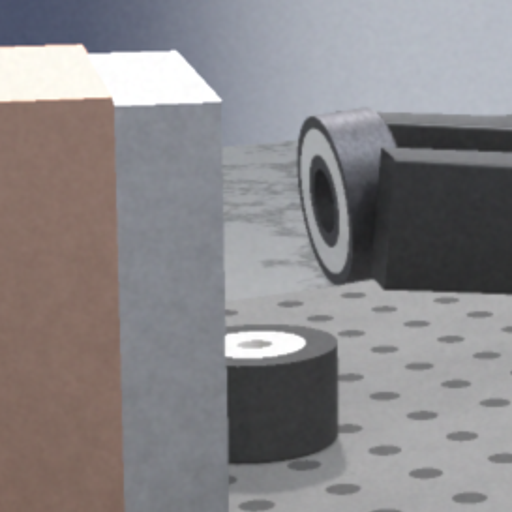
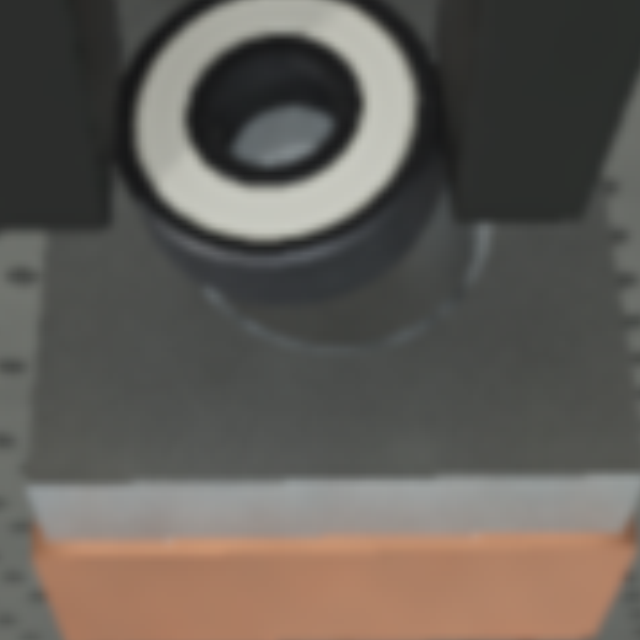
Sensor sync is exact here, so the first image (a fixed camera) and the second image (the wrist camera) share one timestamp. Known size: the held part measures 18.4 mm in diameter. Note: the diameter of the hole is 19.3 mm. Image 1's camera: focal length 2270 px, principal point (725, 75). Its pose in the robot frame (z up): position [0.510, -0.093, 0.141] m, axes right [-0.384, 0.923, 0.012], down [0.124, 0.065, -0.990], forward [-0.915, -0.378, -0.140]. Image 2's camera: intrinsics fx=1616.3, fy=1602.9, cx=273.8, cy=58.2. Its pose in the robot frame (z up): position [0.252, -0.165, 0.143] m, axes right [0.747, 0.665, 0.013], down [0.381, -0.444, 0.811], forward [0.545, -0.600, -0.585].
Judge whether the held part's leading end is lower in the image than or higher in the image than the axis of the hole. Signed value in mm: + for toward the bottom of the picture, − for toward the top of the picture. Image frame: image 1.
-4.8
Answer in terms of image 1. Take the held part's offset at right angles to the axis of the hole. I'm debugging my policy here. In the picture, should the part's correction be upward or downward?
Downward
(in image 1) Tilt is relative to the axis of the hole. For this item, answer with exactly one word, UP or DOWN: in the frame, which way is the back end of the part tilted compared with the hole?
UP
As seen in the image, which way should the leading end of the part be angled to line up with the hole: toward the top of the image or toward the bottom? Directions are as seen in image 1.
top
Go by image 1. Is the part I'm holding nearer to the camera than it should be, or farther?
It's farther than it should be.
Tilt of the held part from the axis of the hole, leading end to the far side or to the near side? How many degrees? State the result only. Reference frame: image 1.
near side, 7 degrees
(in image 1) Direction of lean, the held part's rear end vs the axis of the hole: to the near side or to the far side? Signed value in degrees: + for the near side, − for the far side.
-7
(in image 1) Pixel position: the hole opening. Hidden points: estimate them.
(201, 254)
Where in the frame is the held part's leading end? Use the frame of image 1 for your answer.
(324, 201)
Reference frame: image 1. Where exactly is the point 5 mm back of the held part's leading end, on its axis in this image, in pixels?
(368, 193)
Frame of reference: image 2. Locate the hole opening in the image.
(334, 210)
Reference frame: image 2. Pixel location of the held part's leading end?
(289, 159)
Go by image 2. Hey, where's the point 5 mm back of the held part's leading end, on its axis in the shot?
(277, 119)
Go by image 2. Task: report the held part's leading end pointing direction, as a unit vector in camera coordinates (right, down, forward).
[0.15, 0.50, 0.85]
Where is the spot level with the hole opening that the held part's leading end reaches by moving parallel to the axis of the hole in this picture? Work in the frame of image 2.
(290, 268)
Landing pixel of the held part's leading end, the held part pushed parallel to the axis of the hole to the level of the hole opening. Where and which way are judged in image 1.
(197, 208)
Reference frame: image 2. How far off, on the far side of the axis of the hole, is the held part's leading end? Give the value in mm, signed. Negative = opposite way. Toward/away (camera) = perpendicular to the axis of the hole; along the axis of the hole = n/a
-4.4
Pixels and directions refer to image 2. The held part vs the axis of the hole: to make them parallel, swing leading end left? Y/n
yes
